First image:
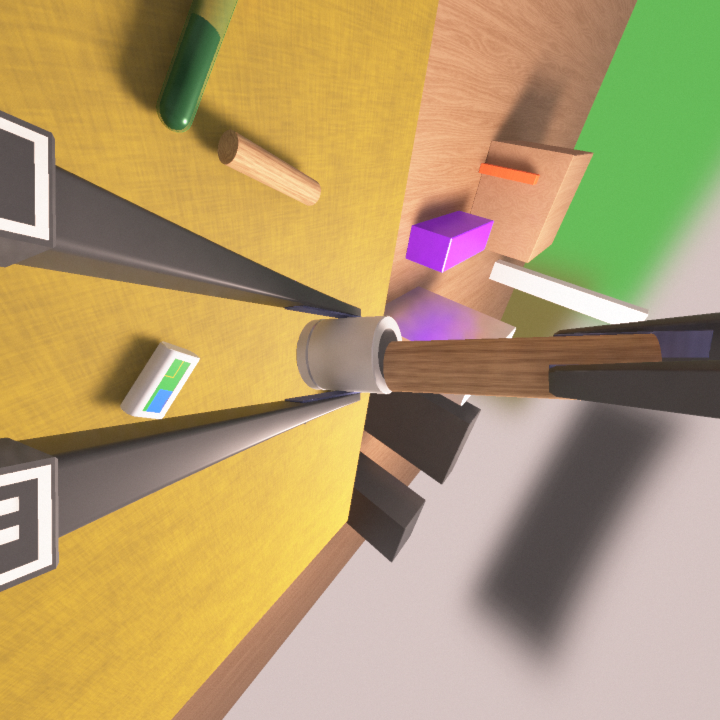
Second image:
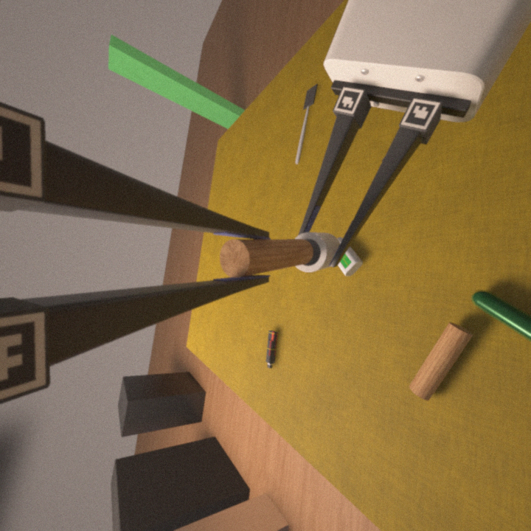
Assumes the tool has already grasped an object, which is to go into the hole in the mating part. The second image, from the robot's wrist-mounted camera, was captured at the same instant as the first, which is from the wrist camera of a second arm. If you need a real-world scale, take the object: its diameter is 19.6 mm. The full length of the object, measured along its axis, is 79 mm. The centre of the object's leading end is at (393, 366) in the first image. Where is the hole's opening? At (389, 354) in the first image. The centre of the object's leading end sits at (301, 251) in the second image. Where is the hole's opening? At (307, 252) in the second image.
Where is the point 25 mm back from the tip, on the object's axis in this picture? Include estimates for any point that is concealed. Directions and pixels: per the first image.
(458, 366)

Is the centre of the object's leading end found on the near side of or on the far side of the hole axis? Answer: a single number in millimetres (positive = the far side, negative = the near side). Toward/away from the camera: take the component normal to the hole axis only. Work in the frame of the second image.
+4.8

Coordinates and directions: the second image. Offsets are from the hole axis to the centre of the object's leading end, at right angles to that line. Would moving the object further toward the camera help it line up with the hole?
Yes

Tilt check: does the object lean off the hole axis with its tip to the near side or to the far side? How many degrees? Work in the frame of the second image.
1° to the far side

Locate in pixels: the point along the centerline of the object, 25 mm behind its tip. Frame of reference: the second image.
(285, 253)

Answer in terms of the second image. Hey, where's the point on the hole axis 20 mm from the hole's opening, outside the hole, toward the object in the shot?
(295, 253)

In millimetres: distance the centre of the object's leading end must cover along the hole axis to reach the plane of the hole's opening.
1.1 mm

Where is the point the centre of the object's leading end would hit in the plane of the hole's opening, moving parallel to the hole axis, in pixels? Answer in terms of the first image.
(391, 366)

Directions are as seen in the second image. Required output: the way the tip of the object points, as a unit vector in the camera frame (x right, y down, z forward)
[0.55, -0.09, 0.83]

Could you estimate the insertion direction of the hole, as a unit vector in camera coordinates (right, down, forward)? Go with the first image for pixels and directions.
[-0.88, -0.01, 0.47]

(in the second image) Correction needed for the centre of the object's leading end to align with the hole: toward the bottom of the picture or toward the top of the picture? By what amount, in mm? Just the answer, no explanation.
0.9 mm down

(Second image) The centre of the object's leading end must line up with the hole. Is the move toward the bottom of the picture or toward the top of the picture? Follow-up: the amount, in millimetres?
0.9 mm down

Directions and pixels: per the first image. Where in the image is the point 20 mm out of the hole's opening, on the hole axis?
(440, 355)

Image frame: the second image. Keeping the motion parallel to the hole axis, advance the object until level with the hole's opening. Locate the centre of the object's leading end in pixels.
(301, 251)

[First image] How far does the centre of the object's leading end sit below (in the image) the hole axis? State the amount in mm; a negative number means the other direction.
+4.5
